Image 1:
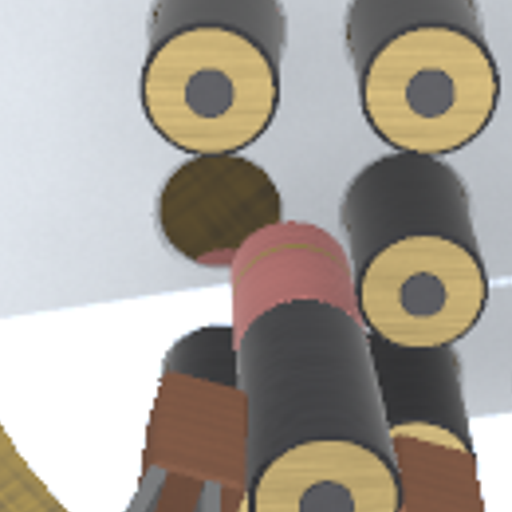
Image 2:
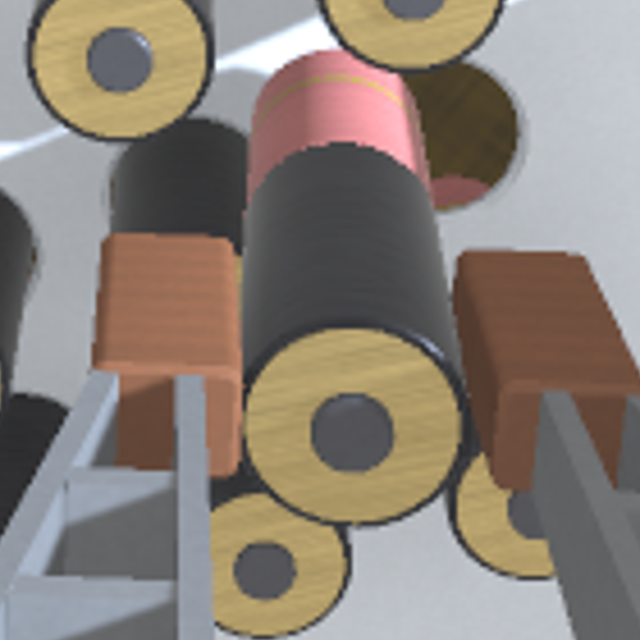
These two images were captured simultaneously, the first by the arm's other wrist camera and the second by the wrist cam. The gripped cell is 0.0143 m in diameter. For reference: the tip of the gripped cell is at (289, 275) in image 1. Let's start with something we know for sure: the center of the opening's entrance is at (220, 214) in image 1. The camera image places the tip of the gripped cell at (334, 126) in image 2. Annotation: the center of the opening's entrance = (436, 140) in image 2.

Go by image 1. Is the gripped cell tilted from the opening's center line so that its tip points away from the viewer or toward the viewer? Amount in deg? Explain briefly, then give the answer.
If it were straight, the gripped cell would be seen about 23° from end-on
It's seen about 25° from end-on
Its rear end leans 25 - 23 = 2° away from the viewer, so its tip points toward the viewer
So: toward, 2 degrees
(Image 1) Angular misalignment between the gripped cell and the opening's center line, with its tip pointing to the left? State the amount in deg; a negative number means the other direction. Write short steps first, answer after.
Tip at (289, 275)
50 mm back along its center line: (326, 502)
If it were straight, that would be at (294, 493)
The difference has a component of 32.2 px to the right
At about 10.99 px/mm, that's 32.2 / 10.99 = 2.9 mm
Its rear end leans asin(2.9 / 50) = 3° that way, so its tip points to the left
So: 3
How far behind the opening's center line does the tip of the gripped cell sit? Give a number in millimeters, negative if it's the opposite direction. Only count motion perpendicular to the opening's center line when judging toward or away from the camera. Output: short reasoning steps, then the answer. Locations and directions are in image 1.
Image 1: tip at (289, 275), opening at (220, 214)
Image 2: tip at (334, 126), opening at (436, 140)
Let g be the gap along the axis, d the offset away from image 1's camera, and s the offset to the right in image 1
s ≈ 8.5 mm
In image 1 it looks 6.5 mm out along the axis: 0.36 g + 0.93 d - 0.06 s = 6.5
In image 2 it looks -3.9 mm out along the axis: 0.39 g - 0.91 d - 0.12 s = -3.9
Solving: g = 5.4 mm, d = 5.5 mm
So: 5.5
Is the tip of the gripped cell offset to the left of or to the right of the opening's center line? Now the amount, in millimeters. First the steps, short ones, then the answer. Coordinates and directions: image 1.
Tip at (289, 275), opening at (220, 214)
Gap along the axis ≈ 5.4 mm
Pushed straight in, it lands at (289, 258)
Its miss has a component of 70.6 px to the right
Scale that way ≈ 8.28 px/mm
Offset = 70.6 / 8.28 = 8.5 mm
So: right, 8.5 mm
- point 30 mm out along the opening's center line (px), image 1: (211, 319)
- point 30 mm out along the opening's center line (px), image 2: (491, 294)
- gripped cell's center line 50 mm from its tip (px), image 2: (351, 427)
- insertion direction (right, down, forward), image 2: [0.02, -0.26, 0.97]
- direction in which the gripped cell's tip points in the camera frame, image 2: [0.08, -0.25, 0.96]
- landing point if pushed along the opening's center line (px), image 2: (329, 104)
